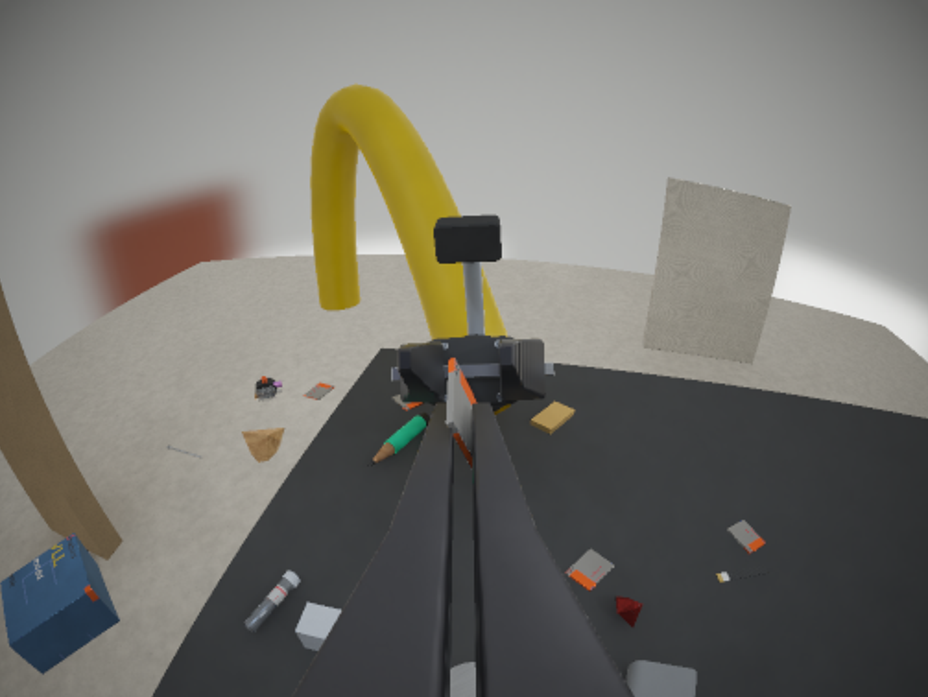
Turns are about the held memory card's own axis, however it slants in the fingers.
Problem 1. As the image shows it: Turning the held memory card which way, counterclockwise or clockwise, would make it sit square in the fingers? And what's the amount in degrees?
Clockwise, 22.0 deg

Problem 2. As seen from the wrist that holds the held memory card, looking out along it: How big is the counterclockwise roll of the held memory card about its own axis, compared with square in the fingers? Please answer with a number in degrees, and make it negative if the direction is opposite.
22.0

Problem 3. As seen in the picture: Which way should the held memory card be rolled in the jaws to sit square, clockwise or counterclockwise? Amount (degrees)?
Clockwise, 22.0 deg
